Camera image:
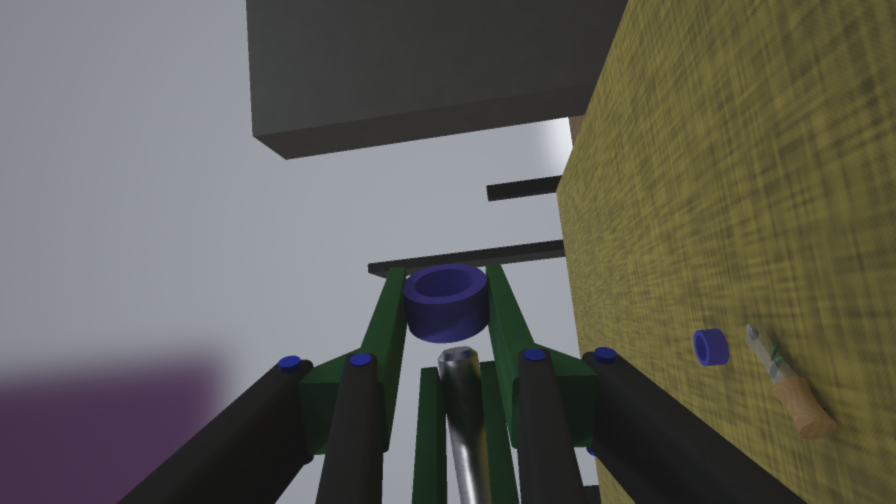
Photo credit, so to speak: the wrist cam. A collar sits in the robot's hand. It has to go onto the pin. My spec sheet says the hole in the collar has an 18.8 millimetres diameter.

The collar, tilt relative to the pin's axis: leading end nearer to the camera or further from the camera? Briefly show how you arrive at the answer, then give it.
If it were straight, the collar would be seen about 82° from end-on
It's seen about 59° from end-on
Its tail end leans 82 - 59 = 23° nearer to the camera, so its leading end points further from the camera
=> Further
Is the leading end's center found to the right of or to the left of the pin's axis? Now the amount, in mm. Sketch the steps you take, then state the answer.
Leading end at [449, 320], pin at [456, 349]
Gap along the axis ≈ 10.1 mm
Pushed straight on, it lands at [454, 350]
Its miss has a component of 2.3 px to the left
Scale that way ≈ 3.07 px/mm
Offset = 2.3 / 3.07 = 0.7 mm
=> 0.7 mm left
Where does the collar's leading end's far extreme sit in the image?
[446, 300]
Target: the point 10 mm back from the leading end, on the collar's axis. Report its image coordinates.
[445, 293]
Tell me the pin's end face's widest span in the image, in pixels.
28
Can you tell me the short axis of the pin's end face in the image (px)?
6
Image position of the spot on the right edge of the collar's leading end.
[490, 313]
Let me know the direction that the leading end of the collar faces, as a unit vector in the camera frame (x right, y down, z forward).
[0.13, 0.91, 0.39]
